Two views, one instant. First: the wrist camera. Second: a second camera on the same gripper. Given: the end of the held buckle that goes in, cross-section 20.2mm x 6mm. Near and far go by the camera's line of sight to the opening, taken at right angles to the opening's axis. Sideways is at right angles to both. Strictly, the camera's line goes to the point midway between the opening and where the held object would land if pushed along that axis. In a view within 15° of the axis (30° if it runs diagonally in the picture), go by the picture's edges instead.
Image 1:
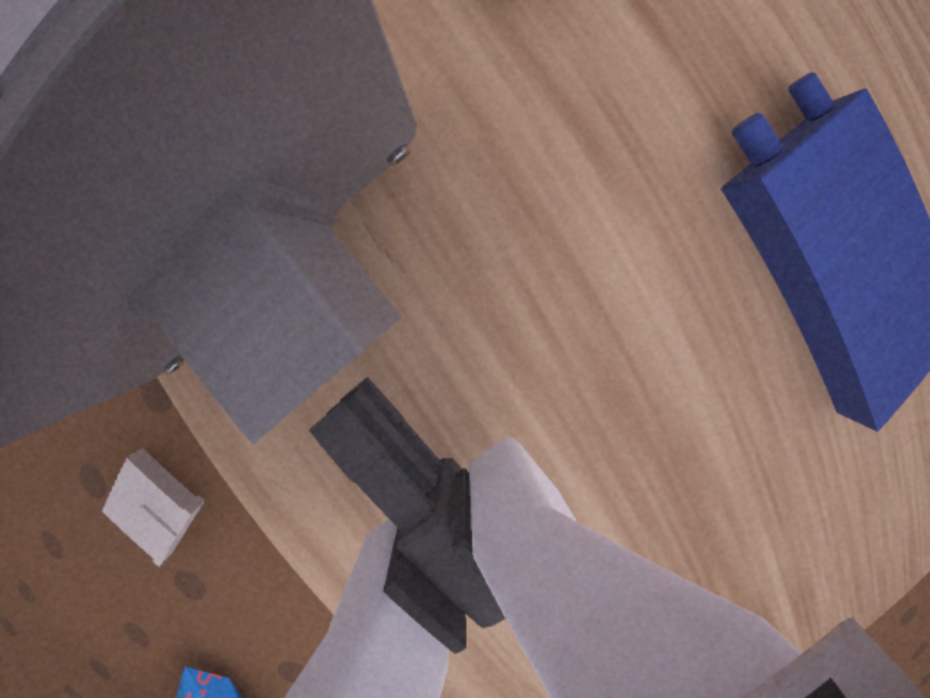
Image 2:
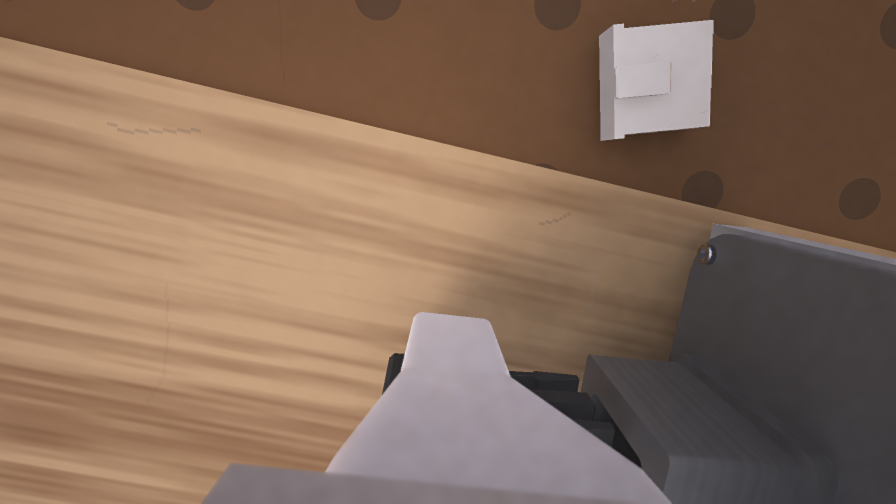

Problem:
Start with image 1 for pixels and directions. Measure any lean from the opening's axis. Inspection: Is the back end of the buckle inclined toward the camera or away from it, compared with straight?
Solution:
The back end is inclined 1.7° toward the camera.
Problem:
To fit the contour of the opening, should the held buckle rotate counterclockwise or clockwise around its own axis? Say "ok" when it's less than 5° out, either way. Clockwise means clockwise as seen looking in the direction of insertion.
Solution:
ok
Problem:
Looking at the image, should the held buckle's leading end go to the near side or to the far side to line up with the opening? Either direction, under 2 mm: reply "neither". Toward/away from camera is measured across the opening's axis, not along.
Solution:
Near side
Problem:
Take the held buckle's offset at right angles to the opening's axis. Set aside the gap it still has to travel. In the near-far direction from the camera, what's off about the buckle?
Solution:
It's too far from the camera.
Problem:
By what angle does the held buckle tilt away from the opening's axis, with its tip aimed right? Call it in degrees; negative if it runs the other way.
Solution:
-0.1
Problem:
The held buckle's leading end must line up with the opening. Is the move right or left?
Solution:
Right
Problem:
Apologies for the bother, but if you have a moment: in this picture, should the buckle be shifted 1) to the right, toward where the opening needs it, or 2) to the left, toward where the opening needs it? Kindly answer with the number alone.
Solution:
1
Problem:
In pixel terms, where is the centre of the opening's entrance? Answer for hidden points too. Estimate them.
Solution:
(338, 370)
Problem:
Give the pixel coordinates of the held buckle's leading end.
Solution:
(340, 400)
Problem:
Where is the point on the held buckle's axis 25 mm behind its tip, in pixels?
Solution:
(447, 519)
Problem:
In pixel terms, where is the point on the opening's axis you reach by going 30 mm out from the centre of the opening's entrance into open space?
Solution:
(469, 518)
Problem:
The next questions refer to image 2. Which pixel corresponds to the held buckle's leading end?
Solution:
(590, 412)
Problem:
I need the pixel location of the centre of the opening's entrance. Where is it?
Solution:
(610, 439)
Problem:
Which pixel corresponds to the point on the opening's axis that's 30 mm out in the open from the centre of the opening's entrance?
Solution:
(451, 426)
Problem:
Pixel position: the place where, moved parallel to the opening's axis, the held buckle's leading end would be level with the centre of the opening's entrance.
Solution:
(609, 414)
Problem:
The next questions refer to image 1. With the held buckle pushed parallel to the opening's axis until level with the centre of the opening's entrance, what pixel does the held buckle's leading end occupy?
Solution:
(325, 381)
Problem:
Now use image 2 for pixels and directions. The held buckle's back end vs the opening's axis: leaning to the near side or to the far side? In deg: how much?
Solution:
Near side, 0.9°
